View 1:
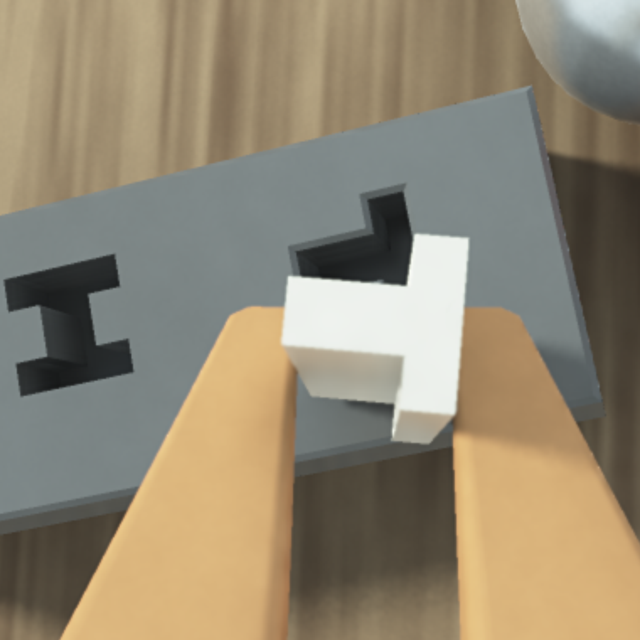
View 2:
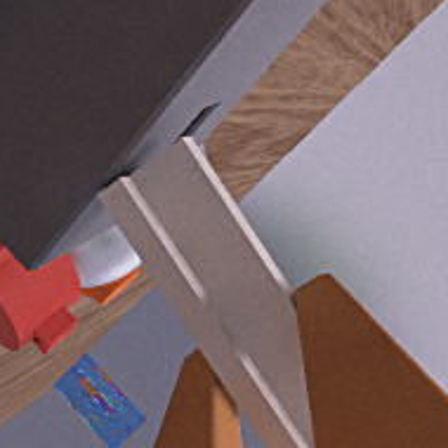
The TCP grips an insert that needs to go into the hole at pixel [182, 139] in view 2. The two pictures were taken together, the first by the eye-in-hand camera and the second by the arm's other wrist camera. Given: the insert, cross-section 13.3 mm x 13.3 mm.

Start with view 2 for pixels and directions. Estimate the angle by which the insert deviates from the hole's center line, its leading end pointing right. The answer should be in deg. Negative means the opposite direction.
9
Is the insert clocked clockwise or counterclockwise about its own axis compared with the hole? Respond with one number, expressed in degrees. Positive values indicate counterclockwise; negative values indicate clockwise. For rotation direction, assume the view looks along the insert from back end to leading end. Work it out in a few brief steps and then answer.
Across its leading end, its midline runs from [112, 191] to [186, 136]
Matched to the hole, that would run from [117, 189] to [182, 138]
So it's rolled about 16° clockwise
Final answer: -16
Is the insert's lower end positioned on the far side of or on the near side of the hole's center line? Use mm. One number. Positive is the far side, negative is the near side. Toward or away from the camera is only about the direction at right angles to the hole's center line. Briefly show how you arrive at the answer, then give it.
View 2: leading end at [148, 164], hole at [182, 139]
View 1: leading end at [373, 378], hole at [355, 260]
Let g be the gap along the axis, d the offset away from view 2's camera, and s the offset to the right in view 2
s ≈ -6.1 mm
In view 2 it looks -0.8 mm out along the axis: 0.98 g + 0.18 d = -0.8
In view 1 it looks 8.7 mm across the axis (down is positive): -0.91 d + 0.41 s = 8.7
Solving: g = 1.4 mm, d = -12.3 mm
Final answer: -12.3
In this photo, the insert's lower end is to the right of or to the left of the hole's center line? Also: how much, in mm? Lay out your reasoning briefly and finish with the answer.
Leading end at [148, 164], hole at [182, 139]
Gap along the axis ≈ 1.5 mm
Pushed straight in, it lands at [141, 157]
Its miss has a component of 41.7 px left
Scale that way ≈ 6.87 px/mm
Offset = 41.7 / 6.87 = 6.1 mm
Final answer: left, 6.1 mm
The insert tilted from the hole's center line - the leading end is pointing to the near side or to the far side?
near side
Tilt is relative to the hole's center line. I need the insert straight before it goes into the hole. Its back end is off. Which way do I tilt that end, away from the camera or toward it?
Toward the camera.
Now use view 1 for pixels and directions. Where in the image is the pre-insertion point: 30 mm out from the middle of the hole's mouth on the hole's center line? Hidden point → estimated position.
[294, 208]
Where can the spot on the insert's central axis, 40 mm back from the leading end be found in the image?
[373, 332]
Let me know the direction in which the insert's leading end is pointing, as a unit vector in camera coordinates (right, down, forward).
[0.05, 0.15, 0.99]
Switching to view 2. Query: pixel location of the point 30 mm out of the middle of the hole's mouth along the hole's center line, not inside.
[315, 282]
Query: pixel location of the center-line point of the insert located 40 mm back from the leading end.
[304, 399]
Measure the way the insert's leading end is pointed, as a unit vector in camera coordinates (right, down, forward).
[-0.56, -0.83, -0.06]
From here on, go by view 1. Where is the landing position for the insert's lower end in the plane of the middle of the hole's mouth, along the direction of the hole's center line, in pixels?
[375, 379]
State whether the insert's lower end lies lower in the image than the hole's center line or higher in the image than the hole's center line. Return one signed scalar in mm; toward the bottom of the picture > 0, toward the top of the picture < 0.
13.5
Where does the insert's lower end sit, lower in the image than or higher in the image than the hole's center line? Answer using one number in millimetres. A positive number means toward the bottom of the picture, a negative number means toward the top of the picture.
13.5
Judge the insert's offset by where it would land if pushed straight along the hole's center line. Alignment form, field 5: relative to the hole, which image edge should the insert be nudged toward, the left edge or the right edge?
Left edge
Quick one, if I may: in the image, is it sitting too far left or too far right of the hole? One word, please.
right
